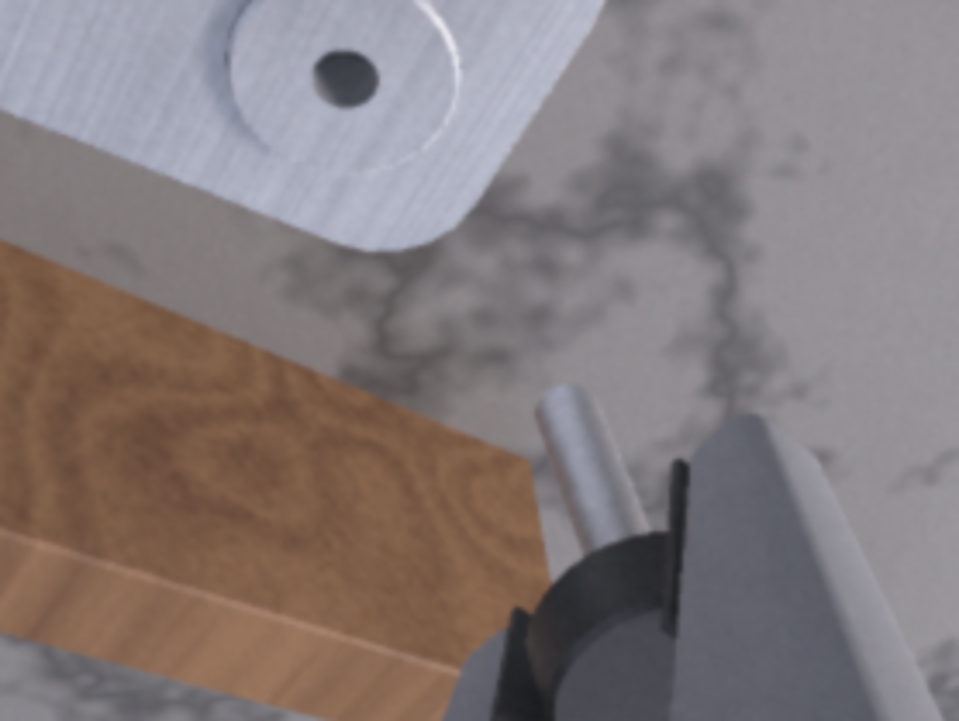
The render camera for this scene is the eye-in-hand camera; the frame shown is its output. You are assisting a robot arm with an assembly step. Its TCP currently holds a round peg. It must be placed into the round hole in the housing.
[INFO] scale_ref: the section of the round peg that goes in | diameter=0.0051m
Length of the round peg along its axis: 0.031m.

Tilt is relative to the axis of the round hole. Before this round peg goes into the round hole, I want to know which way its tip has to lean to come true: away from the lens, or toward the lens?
Toward the lens
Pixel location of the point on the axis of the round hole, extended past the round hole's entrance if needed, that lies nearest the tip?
[361, 277]
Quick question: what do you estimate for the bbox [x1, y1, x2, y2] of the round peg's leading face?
[534, 384, 598, 436]
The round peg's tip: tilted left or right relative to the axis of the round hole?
Left
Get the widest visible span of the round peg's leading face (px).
65 px
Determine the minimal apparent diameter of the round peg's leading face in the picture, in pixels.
51 px
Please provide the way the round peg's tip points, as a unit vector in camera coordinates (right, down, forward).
[-0.29, -0.63, 0.72]
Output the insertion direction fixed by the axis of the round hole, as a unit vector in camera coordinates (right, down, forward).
[-0.21, -0.71, 0.67]
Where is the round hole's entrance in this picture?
[345, 79]
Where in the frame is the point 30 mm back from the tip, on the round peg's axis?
[669, 683]
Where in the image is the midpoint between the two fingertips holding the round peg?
[633, 565]
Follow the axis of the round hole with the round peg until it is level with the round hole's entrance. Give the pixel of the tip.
[525, 214]
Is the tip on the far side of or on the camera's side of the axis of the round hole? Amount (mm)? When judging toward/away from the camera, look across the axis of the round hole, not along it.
Far side, 15.3 mm
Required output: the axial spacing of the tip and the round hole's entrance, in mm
26.2 mm
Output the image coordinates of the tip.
[566, 410]
